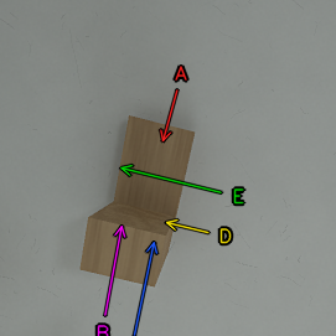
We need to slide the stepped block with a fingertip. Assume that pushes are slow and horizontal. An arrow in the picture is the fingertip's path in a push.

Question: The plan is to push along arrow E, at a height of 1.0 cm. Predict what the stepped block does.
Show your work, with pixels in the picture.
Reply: The push goes from [221, 192] to [121, 168].
In the picture, it goes mostly left.
The center of mass is at [141, 214]. Projected to the push's height, it's at [145, 210].
The push's line passes above the center of mass.
Pushing left, above the center of mass, turns it counterclockwise.
Answer: It slides, and turns counterclockwise by about 55° (seen from above).
